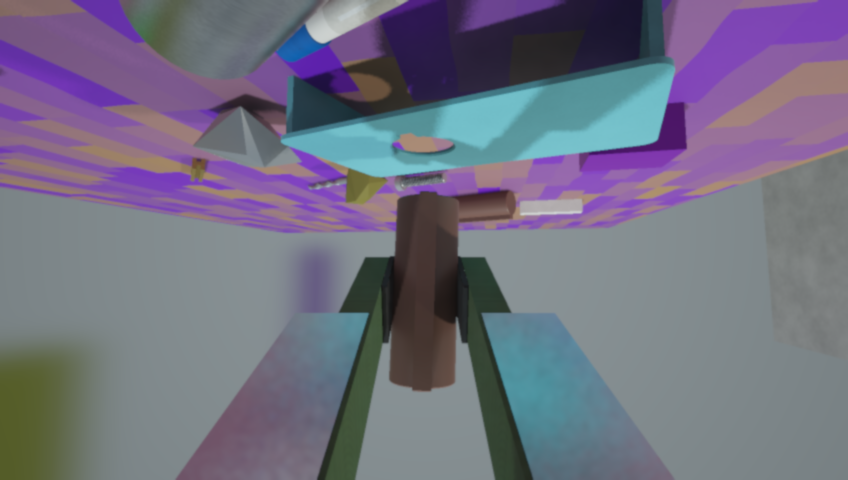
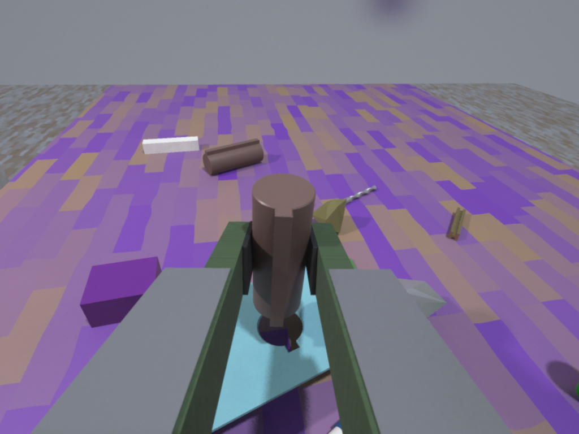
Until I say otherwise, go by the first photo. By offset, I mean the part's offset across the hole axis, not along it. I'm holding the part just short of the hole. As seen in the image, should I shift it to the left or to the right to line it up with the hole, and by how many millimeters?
To the left, 2.0 mm
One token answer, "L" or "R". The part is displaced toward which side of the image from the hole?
R
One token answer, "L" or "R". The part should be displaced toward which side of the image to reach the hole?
L
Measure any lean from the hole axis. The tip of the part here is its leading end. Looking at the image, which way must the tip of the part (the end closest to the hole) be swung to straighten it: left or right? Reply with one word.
left
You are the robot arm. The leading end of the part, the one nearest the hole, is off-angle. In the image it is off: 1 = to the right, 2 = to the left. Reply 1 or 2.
1
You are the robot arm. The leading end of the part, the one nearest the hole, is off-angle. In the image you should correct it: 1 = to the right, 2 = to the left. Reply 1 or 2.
2
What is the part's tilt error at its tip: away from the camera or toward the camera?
The tip is off by 3.5° away from the camera.
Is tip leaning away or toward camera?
away
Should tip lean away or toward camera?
toward
